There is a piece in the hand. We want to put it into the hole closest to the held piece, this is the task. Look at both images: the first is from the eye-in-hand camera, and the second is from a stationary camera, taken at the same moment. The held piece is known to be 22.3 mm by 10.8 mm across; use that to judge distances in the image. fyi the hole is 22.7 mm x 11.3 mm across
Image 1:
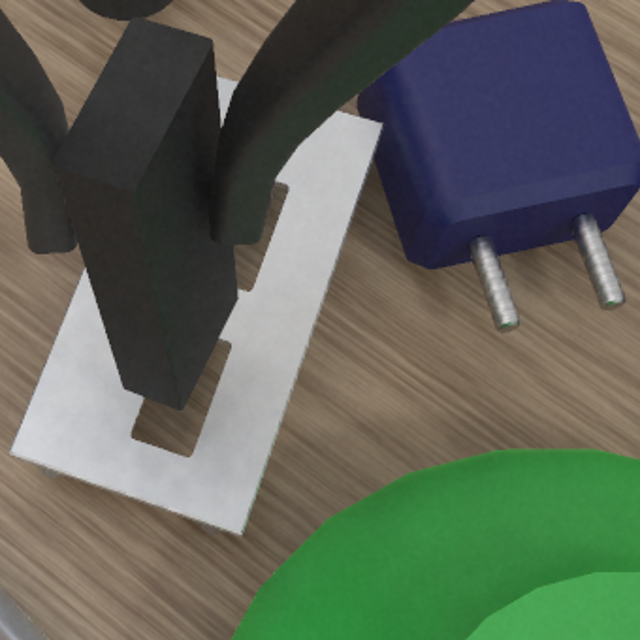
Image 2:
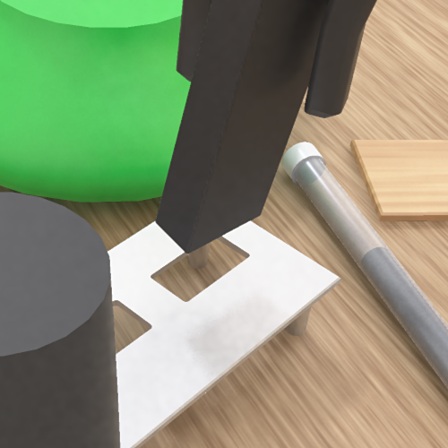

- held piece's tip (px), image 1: [180, 341]
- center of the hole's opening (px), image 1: [181, 389]
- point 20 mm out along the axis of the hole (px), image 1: [187, 345]
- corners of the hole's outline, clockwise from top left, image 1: [172, 323], [233, 343], [191, 458], [128, 437]
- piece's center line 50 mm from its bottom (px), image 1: [147, 173]
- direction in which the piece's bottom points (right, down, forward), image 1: [0.20, 0.35, 0.91]
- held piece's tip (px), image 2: [208, 217]
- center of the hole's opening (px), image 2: [200, 265]
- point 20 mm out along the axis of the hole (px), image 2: [210, 198]
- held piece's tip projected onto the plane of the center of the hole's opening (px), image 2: [201, 272]
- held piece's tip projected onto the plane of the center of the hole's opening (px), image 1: [176, 378]
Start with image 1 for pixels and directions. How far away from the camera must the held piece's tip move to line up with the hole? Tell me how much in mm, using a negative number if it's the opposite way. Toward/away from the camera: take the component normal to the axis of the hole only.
-2.0
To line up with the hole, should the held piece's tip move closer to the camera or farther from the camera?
closer
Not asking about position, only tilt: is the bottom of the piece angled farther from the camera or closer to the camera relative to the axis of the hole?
closer
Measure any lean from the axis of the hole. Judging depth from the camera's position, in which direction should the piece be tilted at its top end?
Toward the camera's position
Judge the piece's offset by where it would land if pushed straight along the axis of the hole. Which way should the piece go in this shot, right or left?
It should go right.
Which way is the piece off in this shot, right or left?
It's off to the left.
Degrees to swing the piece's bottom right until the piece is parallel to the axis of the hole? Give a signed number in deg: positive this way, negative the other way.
-8
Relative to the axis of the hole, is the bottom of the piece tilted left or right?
right
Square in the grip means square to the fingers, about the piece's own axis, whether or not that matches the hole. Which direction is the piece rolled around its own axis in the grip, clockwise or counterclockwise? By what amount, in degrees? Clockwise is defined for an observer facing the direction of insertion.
clockwise, 28°
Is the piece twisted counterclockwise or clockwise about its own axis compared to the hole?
clockwise
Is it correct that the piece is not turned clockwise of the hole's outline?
No
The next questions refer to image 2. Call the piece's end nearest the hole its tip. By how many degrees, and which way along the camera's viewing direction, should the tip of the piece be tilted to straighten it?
5° toward the camera
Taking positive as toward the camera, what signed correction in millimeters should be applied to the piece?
-2.3 mm
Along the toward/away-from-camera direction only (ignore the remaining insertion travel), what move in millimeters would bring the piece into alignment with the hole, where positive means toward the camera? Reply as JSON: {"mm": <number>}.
{"mm": -2.3}
